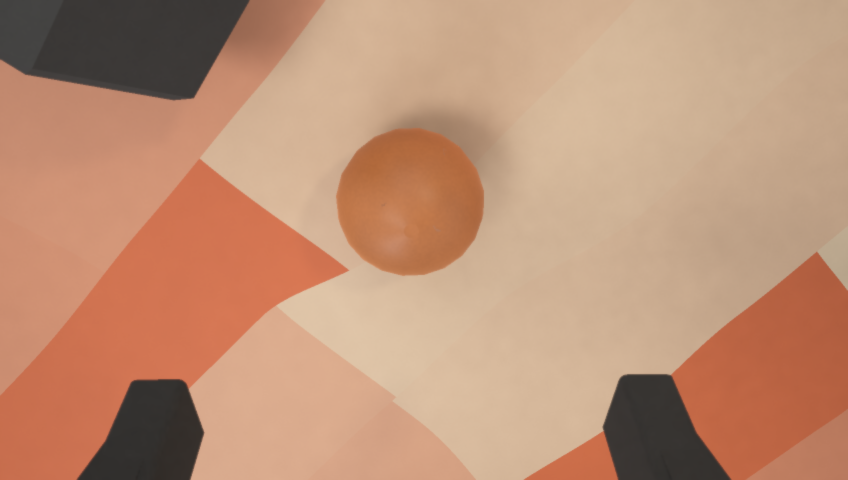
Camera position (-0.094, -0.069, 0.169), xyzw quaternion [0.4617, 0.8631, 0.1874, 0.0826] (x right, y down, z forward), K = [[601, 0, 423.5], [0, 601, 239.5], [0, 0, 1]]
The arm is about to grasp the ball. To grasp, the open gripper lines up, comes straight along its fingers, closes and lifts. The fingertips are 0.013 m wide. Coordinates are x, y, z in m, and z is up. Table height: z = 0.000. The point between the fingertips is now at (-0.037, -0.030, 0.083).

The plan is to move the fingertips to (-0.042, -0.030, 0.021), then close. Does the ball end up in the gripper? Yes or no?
Yes
